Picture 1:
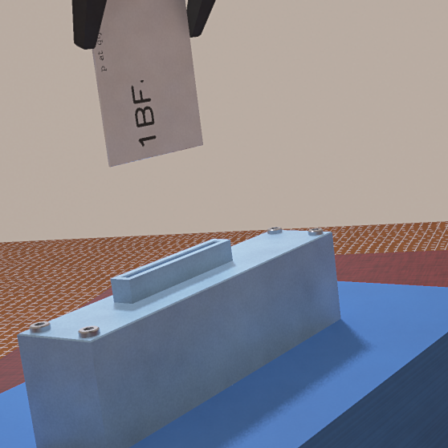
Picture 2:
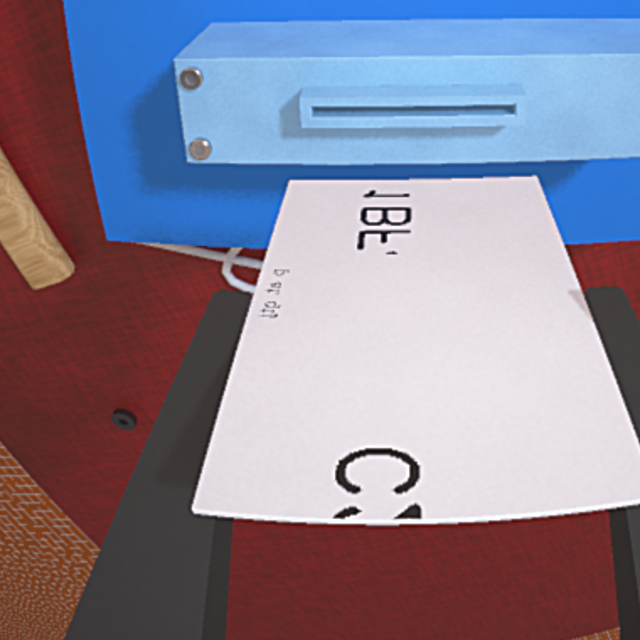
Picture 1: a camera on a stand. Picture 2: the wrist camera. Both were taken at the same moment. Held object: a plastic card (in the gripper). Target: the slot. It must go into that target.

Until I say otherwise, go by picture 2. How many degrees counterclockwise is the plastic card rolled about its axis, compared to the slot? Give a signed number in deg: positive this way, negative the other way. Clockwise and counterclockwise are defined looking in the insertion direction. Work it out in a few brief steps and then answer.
Across its leading end, its midline runs from (296, 181) to (530, 177)
Matched to the slot, that would run from (296, 181) to (530, 177)
So it's rolled about 0°
So: 0
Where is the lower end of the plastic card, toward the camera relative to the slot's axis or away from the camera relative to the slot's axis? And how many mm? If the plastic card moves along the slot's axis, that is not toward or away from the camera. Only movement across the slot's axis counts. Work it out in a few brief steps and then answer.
Picture 2: leading end at (413, 181), slot at (413, 112)
Picture 1: leading end at (158, 155), slot at (174, 257)
Let g be the gap along the axis, d the offset away from picture 2's camera, and s the offset to the right in picture 2
s ≈ -0.2 mm
In picture 2 it looks 15.0 mm out along the axis: 0.37 g + 0.93 d = 15.0
In picture 1 it looks 40.0 mm out along the axis: 0.98 g - 0.14 d + 0.17 s = 40.0
Solving: g = 40.8 mm, d = -0.1 mm
So: 0.1 mm toward
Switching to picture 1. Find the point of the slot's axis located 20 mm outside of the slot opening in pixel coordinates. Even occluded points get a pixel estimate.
(167, 208)
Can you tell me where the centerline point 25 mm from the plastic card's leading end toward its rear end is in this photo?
(150, 90)
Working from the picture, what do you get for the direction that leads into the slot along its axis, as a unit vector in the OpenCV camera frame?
[0.08, 0.97, 0.22]
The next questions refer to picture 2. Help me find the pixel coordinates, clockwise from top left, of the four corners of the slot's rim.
(311, 107), (515, 105), (515, 115), (311, 117)
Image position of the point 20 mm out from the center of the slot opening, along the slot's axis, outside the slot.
(413, 142)
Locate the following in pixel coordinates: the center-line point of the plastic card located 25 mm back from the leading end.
(415, 243)
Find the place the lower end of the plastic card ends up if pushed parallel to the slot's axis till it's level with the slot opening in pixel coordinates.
(412, 110)
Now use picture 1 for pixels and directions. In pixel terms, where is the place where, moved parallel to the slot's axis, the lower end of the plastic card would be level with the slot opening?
(172, 258)
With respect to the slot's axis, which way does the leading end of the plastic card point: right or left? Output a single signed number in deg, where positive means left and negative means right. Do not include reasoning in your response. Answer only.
0
